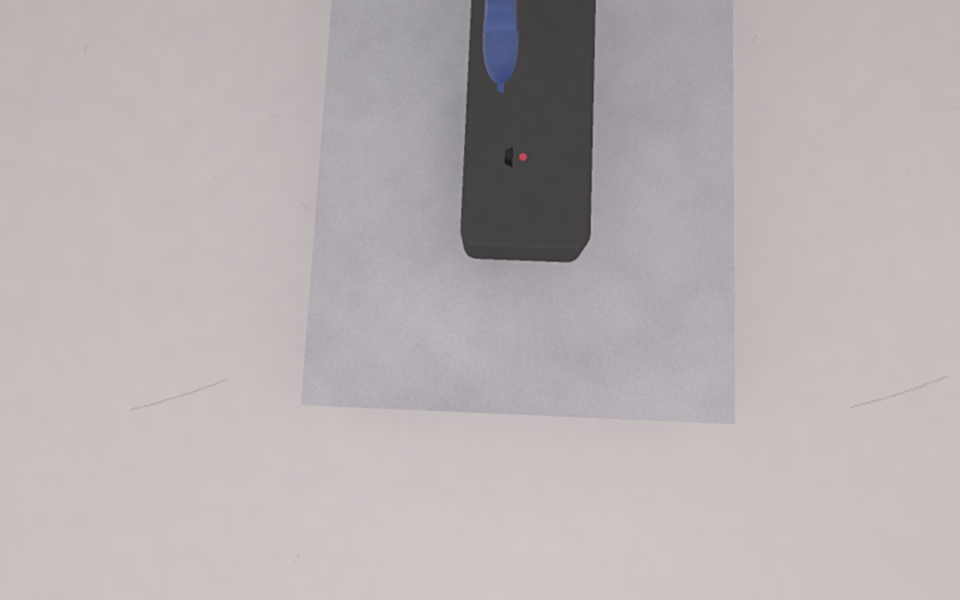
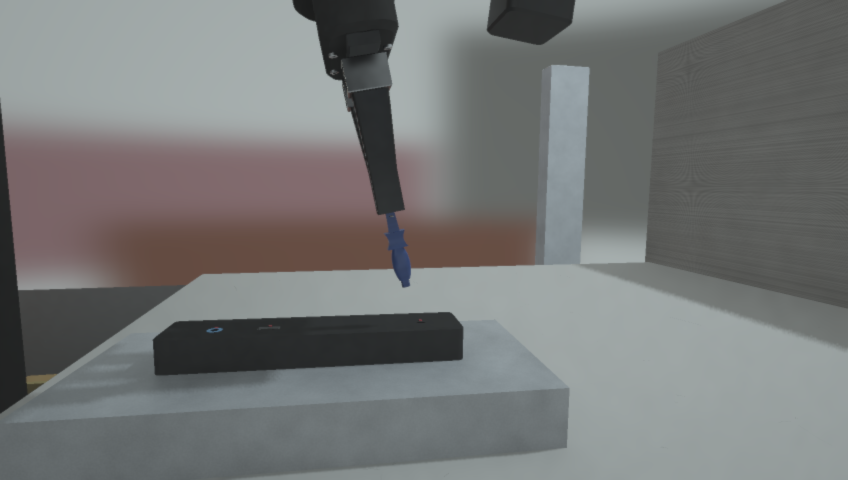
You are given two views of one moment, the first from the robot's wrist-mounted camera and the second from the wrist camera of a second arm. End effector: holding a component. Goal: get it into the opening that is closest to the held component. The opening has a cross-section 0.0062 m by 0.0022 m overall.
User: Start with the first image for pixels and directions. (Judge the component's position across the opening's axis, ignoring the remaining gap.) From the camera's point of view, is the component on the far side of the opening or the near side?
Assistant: The far side
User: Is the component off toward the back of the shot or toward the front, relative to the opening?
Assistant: Toward the back
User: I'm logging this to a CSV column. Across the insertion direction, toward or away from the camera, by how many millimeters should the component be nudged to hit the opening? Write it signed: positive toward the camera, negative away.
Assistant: 9.6
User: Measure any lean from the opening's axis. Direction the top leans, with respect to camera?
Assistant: Away from the camera.
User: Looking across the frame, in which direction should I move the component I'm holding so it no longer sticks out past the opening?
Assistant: To the right.
